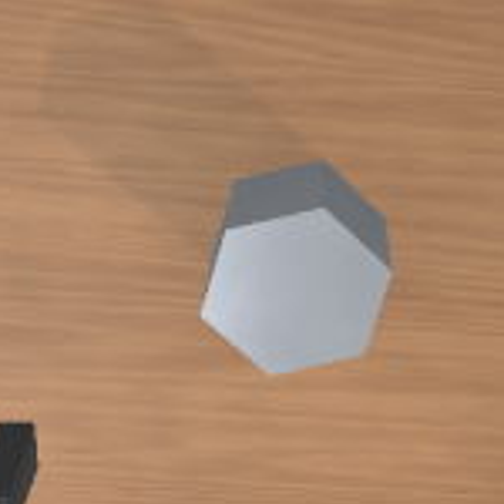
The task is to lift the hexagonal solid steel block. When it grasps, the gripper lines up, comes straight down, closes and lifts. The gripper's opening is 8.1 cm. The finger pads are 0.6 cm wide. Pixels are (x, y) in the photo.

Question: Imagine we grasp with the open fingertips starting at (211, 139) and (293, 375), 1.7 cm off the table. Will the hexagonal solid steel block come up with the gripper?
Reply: Yes
